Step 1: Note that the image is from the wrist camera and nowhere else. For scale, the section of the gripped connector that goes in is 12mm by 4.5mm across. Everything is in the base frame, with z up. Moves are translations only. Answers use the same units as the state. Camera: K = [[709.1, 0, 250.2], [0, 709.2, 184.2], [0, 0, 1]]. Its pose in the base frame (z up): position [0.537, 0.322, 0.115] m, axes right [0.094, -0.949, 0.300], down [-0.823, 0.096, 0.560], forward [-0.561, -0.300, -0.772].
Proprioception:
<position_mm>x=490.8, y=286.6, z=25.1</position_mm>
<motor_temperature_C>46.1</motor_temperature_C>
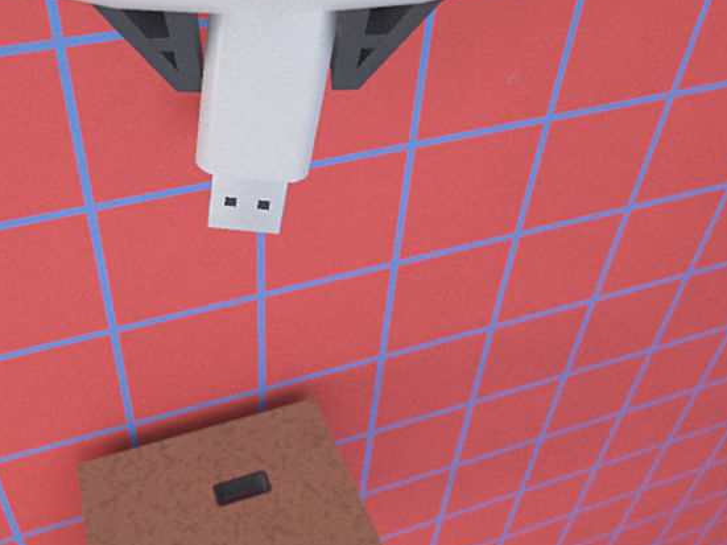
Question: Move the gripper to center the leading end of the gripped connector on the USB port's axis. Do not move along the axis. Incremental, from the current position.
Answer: x=-0.2, y=1.4, z=-3.2
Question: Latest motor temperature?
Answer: 46.1 C
